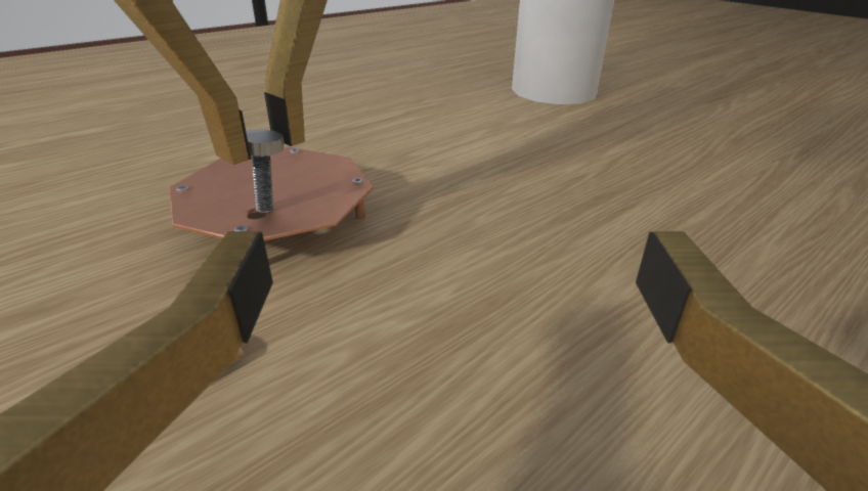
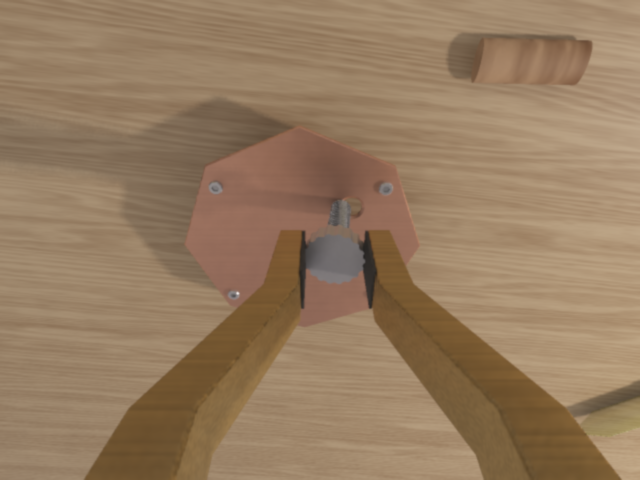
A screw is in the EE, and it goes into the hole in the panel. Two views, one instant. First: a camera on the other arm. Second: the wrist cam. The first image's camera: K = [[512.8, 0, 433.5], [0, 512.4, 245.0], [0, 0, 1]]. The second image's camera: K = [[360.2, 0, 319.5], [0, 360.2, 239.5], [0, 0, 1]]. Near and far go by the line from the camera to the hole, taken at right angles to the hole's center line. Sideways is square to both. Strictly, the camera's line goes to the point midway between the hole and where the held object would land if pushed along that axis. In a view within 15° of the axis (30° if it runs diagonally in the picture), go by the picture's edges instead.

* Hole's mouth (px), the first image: [256, 213]
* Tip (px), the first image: [264, 209]
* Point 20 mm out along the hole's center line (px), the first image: [248, 172]
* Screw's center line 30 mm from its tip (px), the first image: [260, 144]
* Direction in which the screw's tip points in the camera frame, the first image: [-0.10, 0.87, 0.48]
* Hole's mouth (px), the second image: [351, 208]
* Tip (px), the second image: [340, 208]
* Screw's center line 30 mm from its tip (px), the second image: [334, 253]
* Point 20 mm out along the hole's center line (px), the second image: [355, 236]
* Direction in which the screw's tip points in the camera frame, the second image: [0.11, -0.55, 0.83]
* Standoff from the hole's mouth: 0.6 mm
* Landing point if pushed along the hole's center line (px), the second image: [340, 207]
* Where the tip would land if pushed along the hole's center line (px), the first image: [264, 210]
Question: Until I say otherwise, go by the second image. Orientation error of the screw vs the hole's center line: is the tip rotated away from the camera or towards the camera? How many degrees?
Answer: Away, 1°
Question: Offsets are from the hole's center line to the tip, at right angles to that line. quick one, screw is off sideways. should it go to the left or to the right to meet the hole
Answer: to the right
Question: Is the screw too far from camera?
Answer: No
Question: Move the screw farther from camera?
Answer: Yes
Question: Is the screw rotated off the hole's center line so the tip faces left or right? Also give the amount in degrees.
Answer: Right, 6°
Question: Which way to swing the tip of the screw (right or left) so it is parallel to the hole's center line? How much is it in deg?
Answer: Left, 6°
